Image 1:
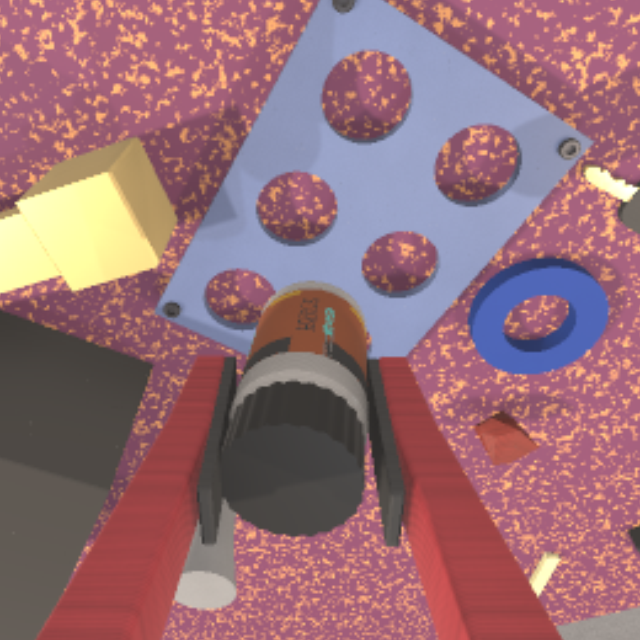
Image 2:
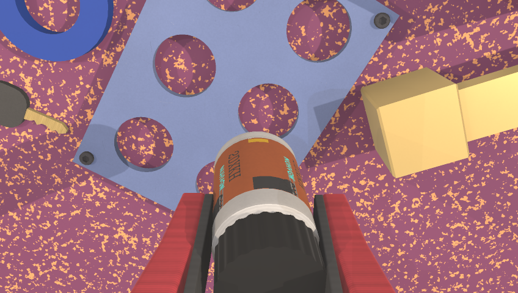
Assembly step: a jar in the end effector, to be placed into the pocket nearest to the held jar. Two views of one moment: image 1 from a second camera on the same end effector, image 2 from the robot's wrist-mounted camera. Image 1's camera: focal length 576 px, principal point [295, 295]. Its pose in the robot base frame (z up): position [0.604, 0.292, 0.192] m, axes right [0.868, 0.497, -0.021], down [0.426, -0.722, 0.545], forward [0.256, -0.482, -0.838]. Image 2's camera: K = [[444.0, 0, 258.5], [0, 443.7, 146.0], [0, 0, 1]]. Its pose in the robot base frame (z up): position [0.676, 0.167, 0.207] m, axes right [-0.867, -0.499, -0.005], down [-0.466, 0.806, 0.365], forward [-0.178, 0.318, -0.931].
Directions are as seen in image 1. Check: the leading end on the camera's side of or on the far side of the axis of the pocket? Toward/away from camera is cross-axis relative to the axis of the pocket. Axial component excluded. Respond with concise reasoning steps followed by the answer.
Image 1: leading end at [313, 325], pocket at [297, 210]
Image 2: leading end at [255, 165], pocket at [268, 113]
Let g be the gap along the axis, d the offset away from image 1's camera, and s the offset to the right in image 1
s ≈ 5.3 mm
In image 1 it looks 28.4 mm out along the axis: 0.42 g + 0.91 d - 0.03 s = 28.4
In image 2 it looks 16.6 mm out along the axis: 0.29 g - 0.95 d - 0.06 s = 16.6
Solving: g = 64.2 mm, d = 1.8 mm
=> Far side
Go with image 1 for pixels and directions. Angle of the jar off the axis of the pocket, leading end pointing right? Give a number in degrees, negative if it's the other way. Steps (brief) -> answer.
Leading end at [313, 325]
50 mm back along its center line: [292, 465]
If it were straight, that would be at [314, 489]
The difference has a component of 22.6 px left
At about 5.66 px/mm, that's 22.6 / 5.66 = 4.0 mm
Its back end leans asin(4.0 / 50) = 5° that way, so its leading end points right
=> +5
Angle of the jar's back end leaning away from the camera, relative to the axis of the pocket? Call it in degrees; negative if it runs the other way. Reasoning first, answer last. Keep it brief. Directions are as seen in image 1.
If it were straight, the jar would be seen about 36° from end-on
It's seen about 30° from end-on
Its back end leans 36 - 30 = 6° towards the camera, so its leading end points away from the camera
=> -6
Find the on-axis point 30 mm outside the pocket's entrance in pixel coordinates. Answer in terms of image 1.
[295, 252]
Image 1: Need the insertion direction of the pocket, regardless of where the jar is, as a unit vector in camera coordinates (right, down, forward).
[0.02, -0.55, 0.84]
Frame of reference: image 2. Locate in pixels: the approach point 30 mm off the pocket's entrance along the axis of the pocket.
[269, 135]
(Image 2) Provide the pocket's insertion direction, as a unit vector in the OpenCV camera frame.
[0.00, -0.36, 0.93]
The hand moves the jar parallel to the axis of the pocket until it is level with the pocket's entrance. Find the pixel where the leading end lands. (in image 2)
[256, 109]
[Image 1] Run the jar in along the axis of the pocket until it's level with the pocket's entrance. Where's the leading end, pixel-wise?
[312, 216]
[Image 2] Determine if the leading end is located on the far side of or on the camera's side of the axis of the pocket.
Camera's side
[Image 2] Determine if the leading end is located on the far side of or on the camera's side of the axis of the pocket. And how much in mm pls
Camera's side, 2.1 mm
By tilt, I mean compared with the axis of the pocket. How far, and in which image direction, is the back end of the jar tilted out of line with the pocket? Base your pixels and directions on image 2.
4° to the right
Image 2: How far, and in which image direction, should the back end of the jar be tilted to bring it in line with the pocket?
4° to the left
